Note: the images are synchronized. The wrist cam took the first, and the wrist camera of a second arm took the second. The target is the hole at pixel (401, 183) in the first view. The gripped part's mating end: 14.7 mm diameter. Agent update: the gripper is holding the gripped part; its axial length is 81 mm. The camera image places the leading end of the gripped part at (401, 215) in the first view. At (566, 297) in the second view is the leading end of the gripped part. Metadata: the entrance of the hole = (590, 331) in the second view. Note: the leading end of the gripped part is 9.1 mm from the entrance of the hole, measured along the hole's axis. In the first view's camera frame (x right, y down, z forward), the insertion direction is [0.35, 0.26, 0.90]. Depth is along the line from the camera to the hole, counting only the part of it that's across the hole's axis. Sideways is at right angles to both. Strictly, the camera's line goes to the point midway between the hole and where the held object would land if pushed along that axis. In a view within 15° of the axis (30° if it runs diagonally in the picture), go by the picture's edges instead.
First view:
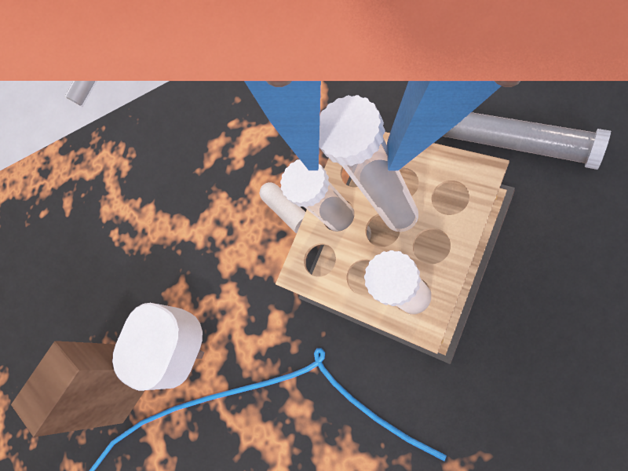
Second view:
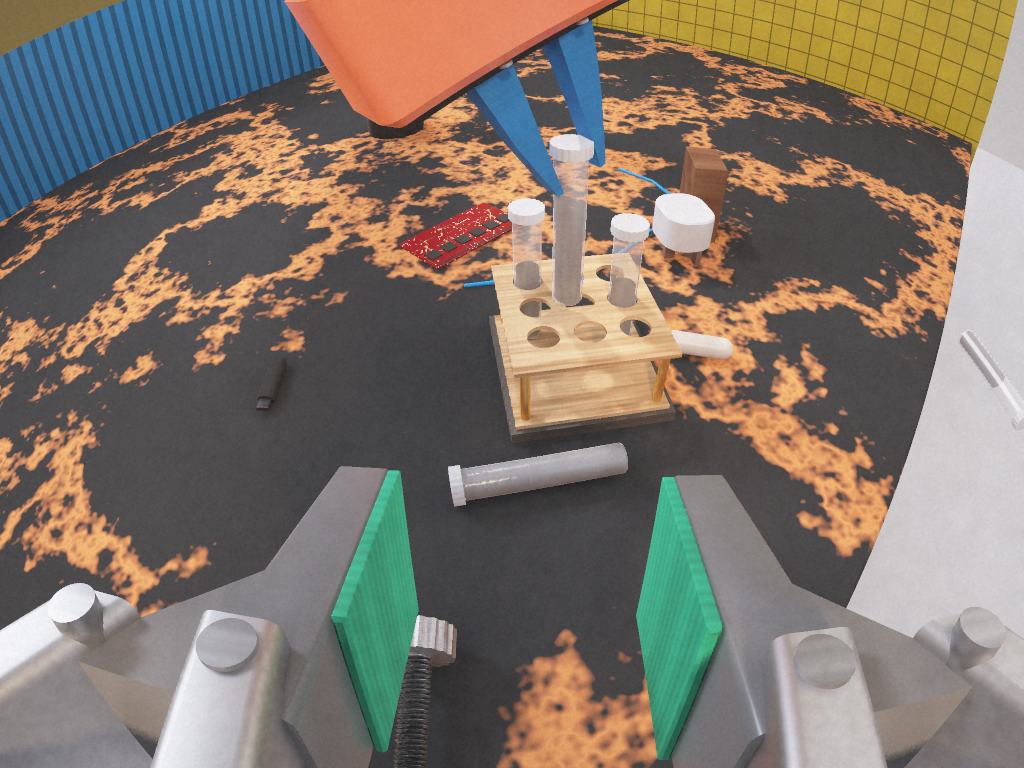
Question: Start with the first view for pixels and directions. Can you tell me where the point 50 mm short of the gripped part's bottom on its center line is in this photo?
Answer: (374, 171)
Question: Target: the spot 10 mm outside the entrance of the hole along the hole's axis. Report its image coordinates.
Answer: (396, 175)
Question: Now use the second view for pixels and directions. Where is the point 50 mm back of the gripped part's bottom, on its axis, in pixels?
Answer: (570, 207)
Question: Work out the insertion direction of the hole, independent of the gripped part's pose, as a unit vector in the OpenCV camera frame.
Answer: [0.03, 0.69, 0.72]
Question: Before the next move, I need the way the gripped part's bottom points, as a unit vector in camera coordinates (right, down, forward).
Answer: [0.03, 0.69, 0.72]
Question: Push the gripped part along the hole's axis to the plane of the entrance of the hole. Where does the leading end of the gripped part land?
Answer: (566, 312)
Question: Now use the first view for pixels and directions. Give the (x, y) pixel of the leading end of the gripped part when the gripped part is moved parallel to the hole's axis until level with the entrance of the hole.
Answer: (405, 221)
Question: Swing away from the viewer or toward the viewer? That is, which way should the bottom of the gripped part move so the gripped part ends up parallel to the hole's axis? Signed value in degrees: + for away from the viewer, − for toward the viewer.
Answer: 0
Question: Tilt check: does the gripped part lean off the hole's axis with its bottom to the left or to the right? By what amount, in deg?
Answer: 0 deg
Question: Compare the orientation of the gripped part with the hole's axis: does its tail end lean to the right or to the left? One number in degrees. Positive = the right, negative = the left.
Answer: 0
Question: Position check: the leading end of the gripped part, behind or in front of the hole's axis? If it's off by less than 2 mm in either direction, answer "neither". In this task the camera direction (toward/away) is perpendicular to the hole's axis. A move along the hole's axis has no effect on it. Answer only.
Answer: in front
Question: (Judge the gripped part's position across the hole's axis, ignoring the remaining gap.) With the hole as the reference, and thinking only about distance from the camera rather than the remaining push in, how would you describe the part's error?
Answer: Closer to the camera than the target
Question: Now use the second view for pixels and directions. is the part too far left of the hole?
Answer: yes
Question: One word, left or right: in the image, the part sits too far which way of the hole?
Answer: left
